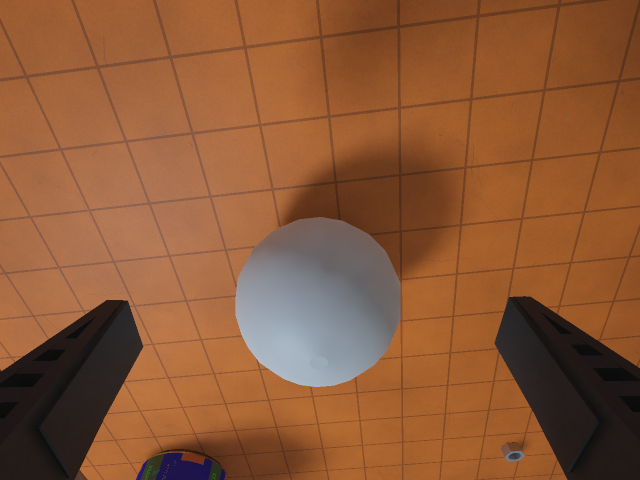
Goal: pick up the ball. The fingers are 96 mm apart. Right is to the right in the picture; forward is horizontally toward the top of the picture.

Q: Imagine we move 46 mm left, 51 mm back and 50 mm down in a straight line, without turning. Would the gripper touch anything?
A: Yes.
